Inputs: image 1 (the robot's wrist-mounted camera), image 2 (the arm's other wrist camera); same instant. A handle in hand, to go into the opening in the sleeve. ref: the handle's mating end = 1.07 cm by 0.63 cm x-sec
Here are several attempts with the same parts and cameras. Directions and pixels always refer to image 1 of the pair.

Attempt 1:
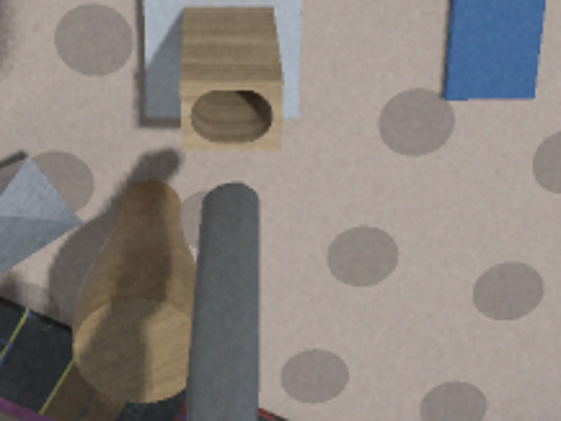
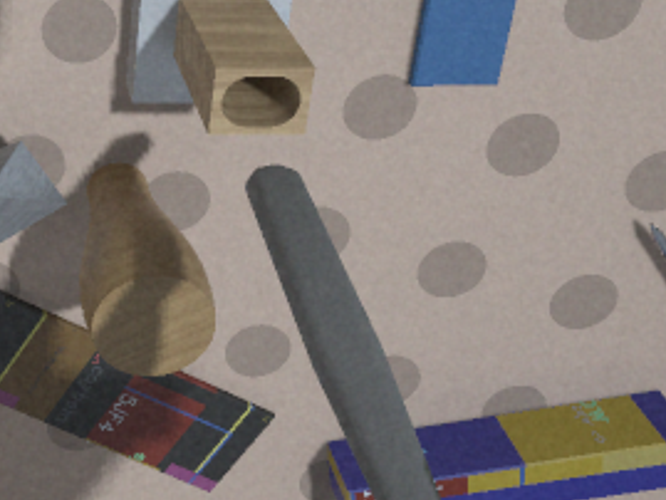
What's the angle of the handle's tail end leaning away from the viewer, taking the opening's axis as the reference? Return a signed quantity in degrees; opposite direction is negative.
0
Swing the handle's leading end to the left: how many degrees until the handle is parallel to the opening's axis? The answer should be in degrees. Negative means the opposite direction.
2
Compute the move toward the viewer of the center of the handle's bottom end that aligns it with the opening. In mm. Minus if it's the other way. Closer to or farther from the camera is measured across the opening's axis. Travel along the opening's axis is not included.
9.7
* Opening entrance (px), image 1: (231, 116)
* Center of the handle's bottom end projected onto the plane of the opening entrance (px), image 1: (229, 161)

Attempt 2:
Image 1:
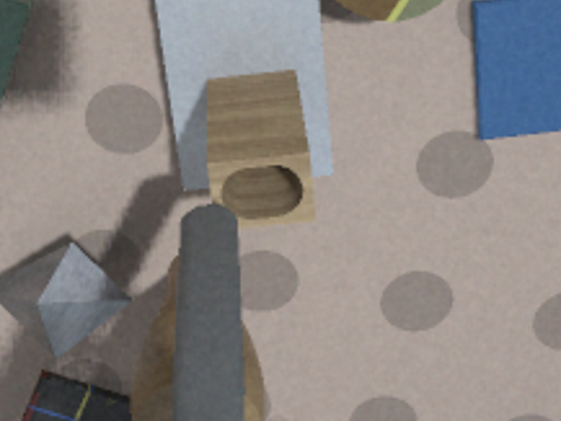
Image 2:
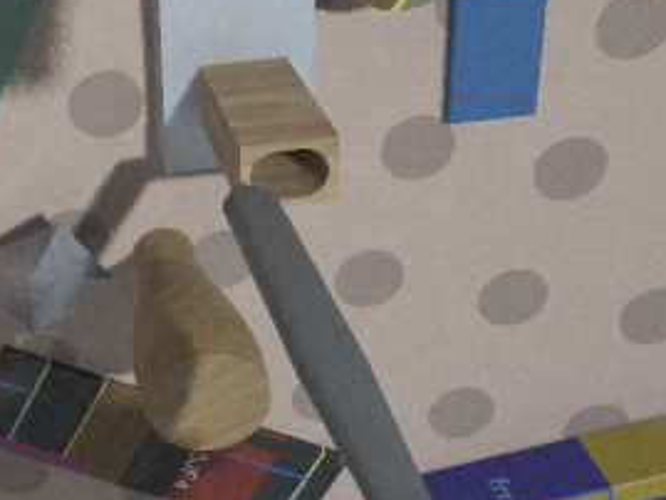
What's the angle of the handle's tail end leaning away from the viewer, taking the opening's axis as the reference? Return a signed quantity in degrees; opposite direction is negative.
-2
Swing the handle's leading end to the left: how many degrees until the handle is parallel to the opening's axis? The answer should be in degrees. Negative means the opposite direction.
0
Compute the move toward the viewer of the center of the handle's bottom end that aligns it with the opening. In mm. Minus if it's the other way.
0.6
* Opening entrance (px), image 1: (262, 192)
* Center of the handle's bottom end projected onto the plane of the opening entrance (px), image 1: (208, 197)
